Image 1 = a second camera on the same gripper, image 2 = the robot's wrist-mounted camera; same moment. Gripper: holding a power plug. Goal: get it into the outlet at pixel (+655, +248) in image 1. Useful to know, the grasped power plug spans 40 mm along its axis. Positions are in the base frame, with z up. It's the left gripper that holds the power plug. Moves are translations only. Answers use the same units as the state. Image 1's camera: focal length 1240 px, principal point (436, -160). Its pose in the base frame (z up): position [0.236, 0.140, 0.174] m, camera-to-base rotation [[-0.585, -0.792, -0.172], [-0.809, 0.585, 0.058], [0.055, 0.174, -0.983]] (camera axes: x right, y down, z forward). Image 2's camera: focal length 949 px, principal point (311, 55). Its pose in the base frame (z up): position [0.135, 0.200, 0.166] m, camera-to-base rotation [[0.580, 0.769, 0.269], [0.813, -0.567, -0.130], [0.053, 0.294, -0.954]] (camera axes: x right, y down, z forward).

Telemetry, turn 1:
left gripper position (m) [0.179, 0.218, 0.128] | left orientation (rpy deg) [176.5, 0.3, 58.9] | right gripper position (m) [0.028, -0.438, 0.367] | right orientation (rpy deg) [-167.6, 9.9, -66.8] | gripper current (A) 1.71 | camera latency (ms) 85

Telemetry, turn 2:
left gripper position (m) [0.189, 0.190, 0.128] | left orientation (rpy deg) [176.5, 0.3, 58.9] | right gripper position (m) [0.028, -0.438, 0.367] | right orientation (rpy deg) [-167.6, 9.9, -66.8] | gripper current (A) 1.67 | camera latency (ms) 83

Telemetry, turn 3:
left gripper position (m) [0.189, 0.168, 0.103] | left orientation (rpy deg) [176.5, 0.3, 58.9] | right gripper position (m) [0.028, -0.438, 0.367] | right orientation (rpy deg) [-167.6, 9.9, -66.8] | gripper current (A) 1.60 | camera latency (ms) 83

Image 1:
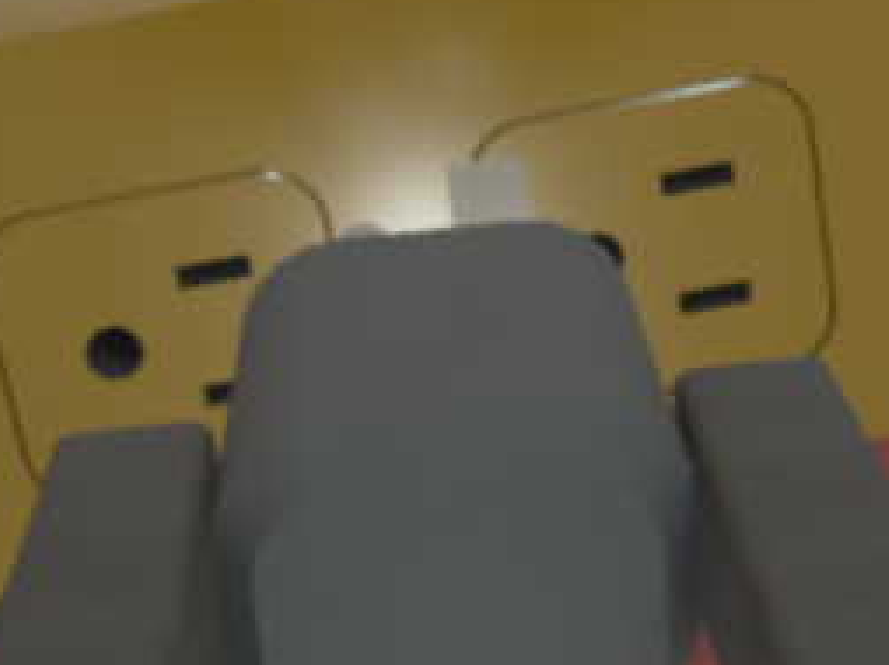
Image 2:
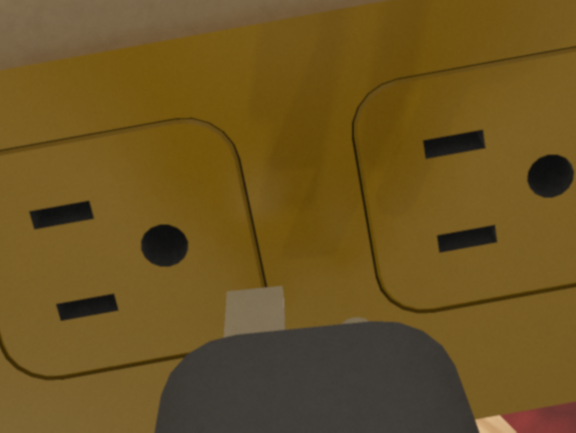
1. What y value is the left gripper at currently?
0.168

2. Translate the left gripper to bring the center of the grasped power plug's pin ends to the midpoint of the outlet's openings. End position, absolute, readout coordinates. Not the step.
[0.171, 0.154, 0.094]

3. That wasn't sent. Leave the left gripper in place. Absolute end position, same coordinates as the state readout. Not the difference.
[0.189, 0.168, 0.103]

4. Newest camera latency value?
83 ms

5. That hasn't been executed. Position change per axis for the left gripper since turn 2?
[0.000, -0.022, -0.025]
